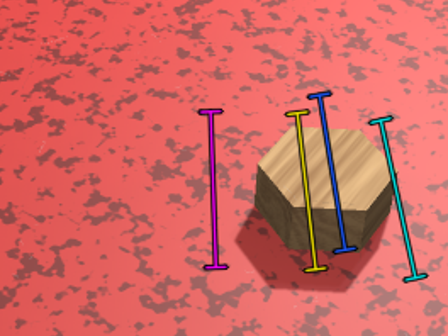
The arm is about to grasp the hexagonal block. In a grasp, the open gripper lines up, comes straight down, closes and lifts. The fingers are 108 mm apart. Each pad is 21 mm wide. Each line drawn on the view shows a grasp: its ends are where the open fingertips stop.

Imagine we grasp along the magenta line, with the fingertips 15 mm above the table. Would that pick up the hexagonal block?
No
